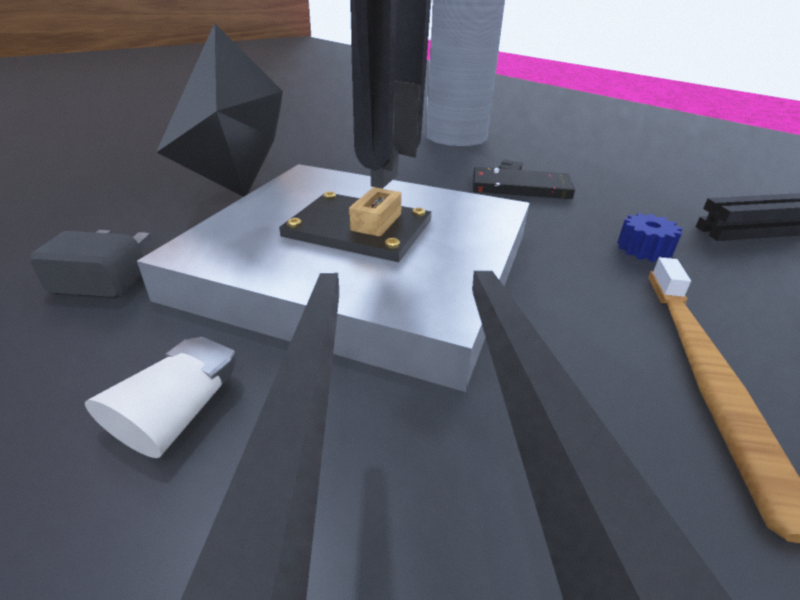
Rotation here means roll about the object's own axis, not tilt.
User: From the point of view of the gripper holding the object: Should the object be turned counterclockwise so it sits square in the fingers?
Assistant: no
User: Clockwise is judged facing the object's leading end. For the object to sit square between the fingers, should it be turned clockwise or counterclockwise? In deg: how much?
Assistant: 9° counterclockwise
